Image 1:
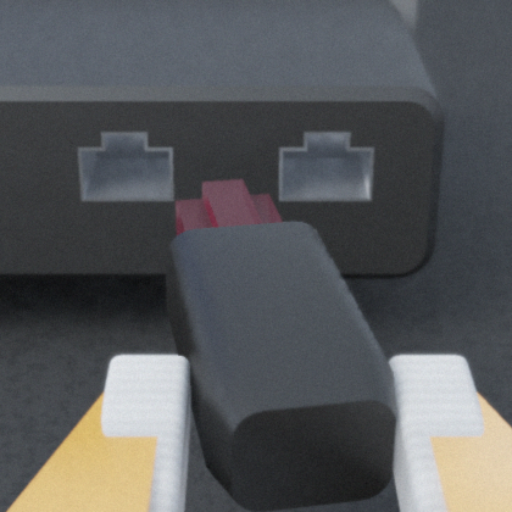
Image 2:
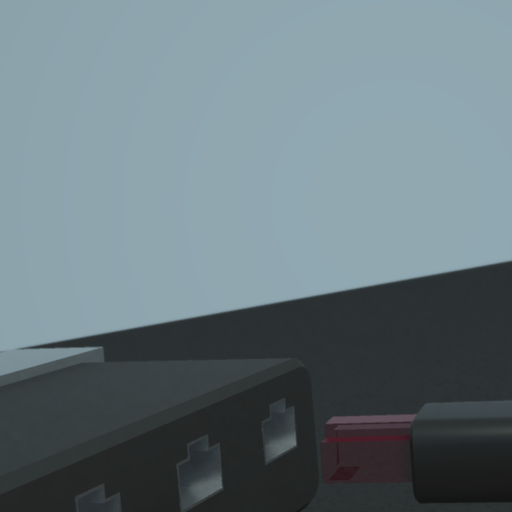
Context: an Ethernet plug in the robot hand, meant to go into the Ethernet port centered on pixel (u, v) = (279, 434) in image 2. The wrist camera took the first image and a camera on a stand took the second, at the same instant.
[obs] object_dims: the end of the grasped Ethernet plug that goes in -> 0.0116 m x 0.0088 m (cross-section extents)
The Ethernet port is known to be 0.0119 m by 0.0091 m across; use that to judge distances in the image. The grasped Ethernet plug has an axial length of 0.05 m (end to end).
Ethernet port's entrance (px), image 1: (326, 174)
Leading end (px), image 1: (222, 220)
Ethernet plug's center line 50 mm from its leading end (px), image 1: (313, 456)
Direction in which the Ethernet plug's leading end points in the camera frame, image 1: [-0.18, -0.47, 0.87]
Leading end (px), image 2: (330, 453)
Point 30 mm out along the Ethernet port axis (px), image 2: (435, 435)
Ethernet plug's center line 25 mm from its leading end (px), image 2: (481, 450)
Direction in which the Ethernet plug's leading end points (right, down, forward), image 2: [-0.98, 0.07, 0.19]
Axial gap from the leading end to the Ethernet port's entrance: 16.4 mm
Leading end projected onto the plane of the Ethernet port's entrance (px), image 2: (242, 452)
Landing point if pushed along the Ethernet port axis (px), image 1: (224, 171)

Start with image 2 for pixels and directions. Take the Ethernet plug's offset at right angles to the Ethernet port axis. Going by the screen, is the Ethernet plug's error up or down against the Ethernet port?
The error is down on the screen.

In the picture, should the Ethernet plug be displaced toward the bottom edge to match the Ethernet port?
No

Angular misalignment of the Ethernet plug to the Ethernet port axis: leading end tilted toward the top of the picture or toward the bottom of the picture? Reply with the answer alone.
Down

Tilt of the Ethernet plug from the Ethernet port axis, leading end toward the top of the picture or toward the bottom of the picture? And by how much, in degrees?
Down, 2°

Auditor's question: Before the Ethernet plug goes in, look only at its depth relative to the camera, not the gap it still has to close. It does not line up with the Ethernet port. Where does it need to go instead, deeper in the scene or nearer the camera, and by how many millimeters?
Deeper in the scene, 13.5 mm

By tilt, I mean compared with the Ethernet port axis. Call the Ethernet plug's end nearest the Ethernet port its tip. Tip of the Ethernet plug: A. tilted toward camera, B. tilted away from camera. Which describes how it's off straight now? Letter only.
A

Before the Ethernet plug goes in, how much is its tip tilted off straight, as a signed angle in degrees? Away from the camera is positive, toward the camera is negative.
-10°

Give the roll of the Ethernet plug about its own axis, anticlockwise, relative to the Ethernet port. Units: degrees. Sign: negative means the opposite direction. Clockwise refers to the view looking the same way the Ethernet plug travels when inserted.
0

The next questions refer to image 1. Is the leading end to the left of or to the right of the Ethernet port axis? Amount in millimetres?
Left, 13.8 mm
